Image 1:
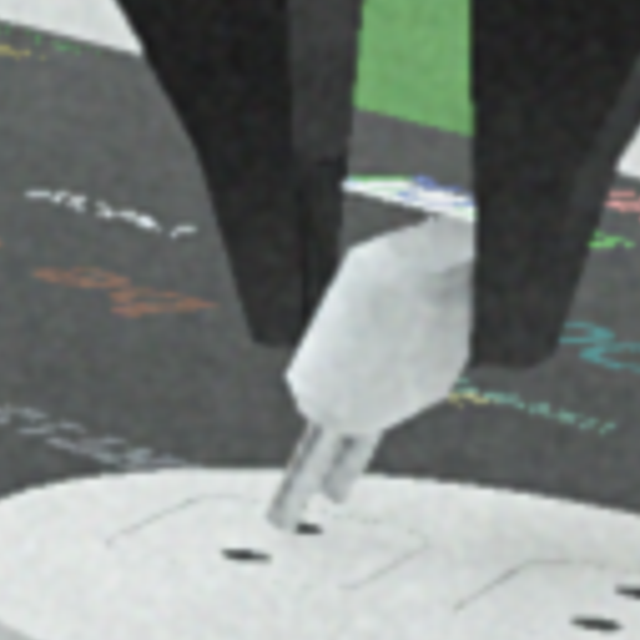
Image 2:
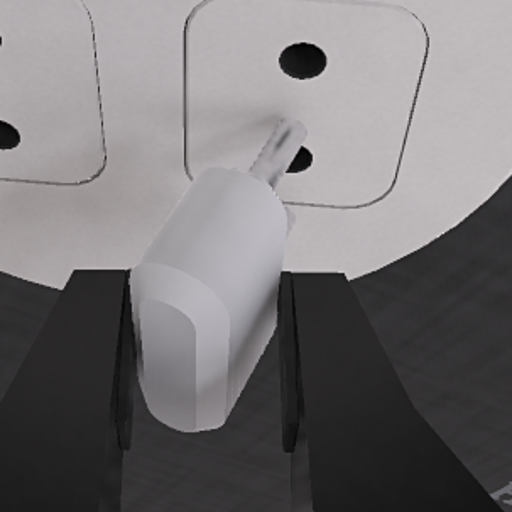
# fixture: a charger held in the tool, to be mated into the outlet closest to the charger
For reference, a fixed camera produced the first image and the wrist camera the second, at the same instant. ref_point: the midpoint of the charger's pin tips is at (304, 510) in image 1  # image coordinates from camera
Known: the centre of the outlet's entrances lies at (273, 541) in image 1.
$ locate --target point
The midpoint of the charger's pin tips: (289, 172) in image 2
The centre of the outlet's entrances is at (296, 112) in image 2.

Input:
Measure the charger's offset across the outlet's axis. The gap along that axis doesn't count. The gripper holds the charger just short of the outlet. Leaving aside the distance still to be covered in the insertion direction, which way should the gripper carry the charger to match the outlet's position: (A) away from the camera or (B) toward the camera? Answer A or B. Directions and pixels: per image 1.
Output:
B
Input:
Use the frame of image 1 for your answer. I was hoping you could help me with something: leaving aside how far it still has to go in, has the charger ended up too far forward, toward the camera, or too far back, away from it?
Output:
back
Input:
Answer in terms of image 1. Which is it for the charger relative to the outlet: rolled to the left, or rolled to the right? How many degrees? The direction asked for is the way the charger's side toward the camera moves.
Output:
Right, 0.5°
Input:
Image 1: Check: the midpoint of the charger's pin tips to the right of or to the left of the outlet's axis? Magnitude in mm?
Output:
Right, 3.4 mm
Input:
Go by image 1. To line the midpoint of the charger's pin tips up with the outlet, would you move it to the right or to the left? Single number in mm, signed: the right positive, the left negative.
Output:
-3.4
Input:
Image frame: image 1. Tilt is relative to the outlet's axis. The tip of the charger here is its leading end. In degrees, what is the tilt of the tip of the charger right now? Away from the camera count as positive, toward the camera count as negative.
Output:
+7.2°
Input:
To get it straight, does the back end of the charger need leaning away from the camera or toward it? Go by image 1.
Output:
Away from the camera
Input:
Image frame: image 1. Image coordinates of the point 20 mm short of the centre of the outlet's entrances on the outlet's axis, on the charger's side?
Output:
(291, 380)
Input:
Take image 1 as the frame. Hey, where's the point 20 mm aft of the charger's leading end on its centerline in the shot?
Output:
(375, 372)
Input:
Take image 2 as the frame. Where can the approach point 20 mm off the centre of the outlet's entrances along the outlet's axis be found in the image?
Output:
(290, 221)
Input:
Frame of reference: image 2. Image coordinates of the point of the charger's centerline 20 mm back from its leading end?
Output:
(231, 269)
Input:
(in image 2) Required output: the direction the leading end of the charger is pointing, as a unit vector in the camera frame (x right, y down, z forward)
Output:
[0.45, -0.71, 0.55]
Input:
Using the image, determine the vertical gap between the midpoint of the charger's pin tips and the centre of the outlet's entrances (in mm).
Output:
2.0 mm
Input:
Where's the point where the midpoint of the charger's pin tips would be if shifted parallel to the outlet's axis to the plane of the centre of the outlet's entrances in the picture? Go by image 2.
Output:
(290, 162)
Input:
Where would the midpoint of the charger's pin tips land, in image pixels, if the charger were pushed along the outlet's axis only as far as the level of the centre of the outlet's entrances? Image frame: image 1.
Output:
(302, 526)
